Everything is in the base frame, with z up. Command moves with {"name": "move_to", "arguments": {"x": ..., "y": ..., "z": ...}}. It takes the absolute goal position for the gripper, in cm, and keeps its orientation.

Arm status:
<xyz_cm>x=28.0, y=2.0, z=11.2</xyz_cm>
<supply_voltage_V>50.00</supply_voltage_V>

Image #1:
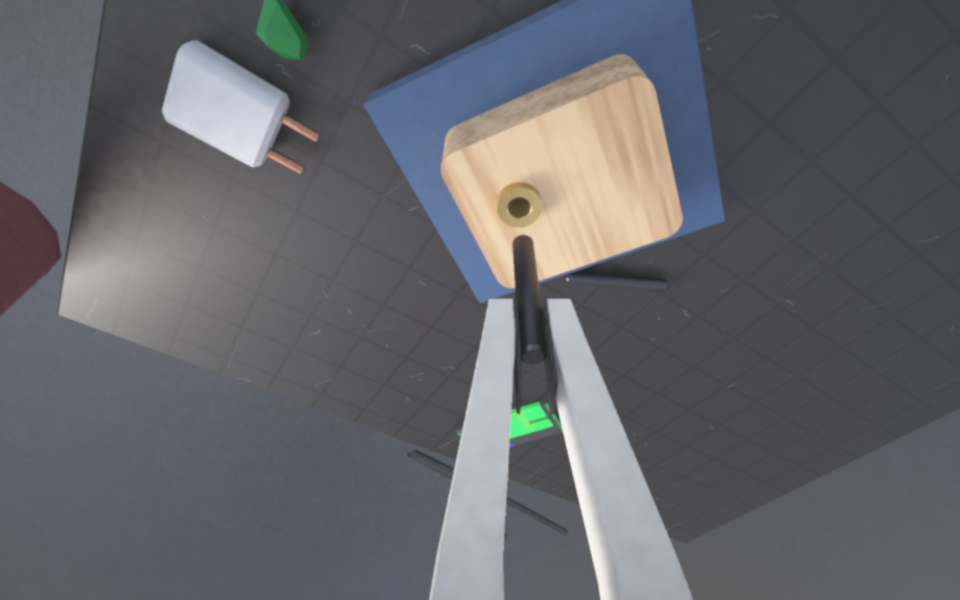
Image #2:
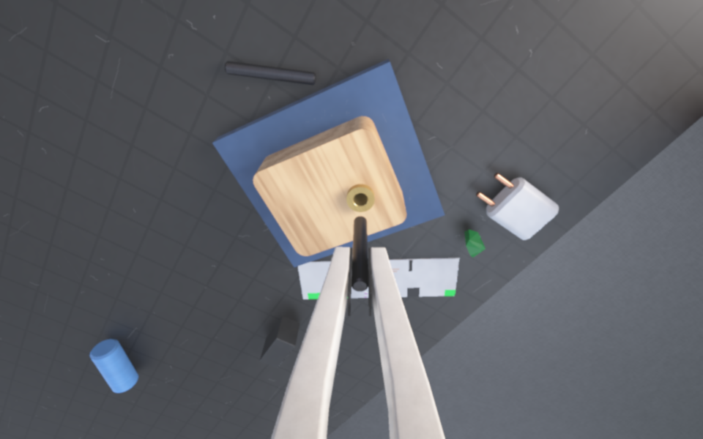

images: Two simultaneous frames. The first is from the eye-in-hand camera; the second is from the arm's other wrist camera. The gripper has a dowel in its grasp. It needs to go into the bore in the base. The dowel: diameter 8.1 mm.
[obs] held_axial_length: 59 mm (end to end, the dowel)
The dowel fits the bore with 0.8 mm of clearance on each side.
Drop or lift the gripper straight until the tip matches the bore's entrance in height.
{"name": "move_to", "arguments": {"x": 28.0, "y": 2.0, "z": 8.6}}
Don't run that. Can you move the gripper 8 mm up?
{"name": "move_to", "arguments": {"x": 28.0, "y": 2.0, "z": 12.0}}
